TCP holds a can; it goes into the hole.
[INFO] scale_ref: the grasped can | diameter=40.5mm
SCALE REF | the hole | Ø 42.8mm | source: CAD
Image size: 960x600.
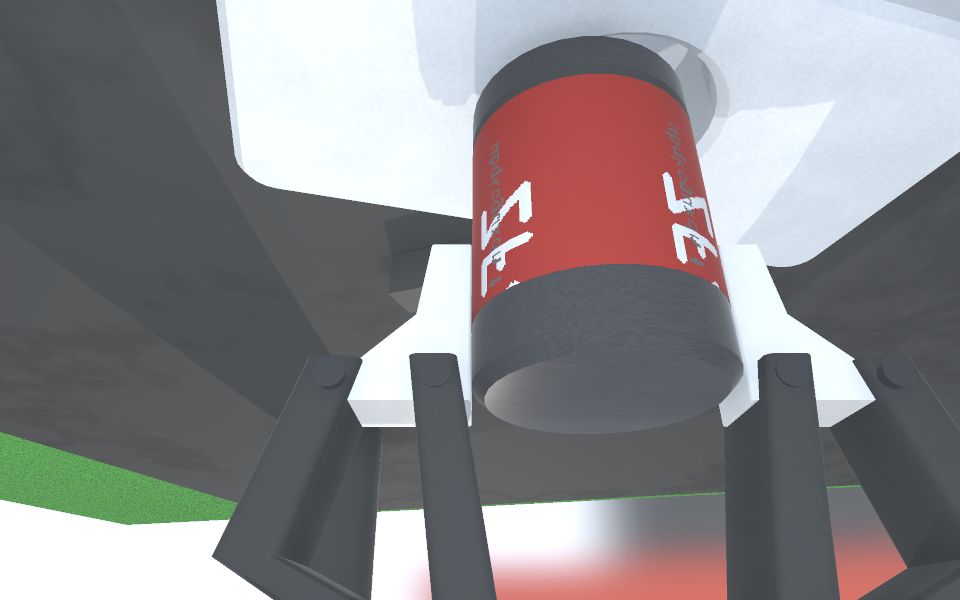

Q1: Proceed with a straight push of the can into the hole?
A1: Not yet. Shift the can 6.4 mm right and 7.5 mm farther from the camera. Then guide it straight in.
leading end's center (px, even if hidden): (575, 116)
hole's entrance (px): (609, 128)
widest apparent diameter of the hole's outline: 215 px
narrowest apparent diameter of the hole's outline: 146 px
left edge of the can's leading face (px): (486, 132)
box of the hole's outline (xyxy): [507, 42, 718, 193]
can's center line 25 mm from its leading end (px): (586, 220)
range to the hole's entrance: 13.5 cm
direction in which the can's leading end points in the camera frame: [0.00, -0.88, 0.48]
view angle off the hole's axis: 47°
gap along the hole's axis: 2.3 mm
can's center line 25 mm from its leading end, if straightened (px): (586, 220)
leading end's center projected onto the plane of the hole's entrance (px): (575, 107)
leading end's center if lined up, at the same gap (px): (611, 137)
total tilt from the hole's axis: 0°
